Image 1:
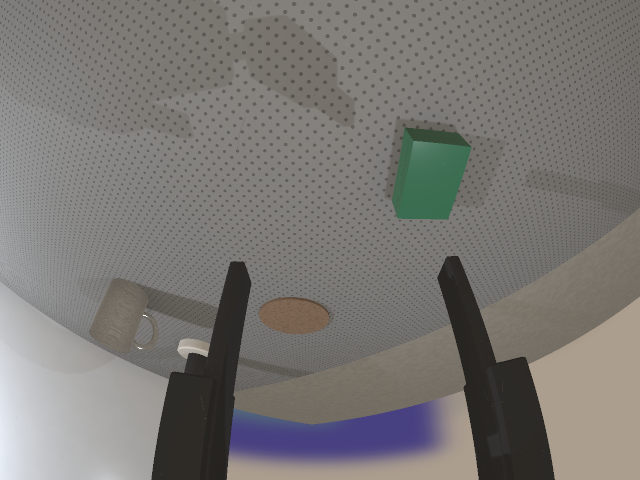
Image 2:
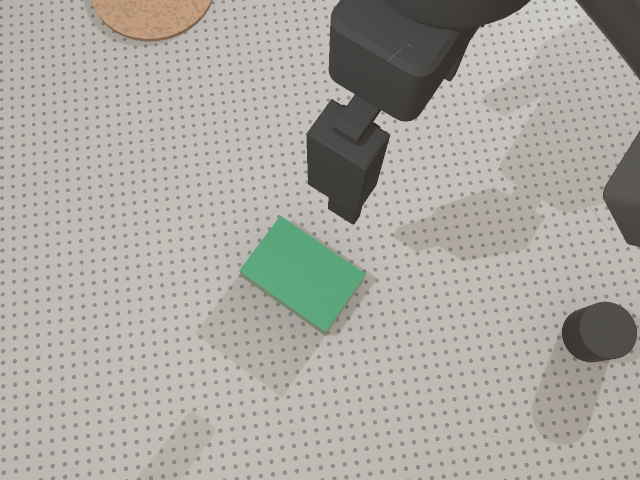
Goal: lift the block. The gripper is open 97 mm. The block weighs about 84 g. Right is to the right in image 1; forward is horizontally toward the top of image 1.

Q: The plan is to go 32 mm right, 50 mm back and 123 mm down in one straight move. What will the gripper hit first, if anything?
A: The block
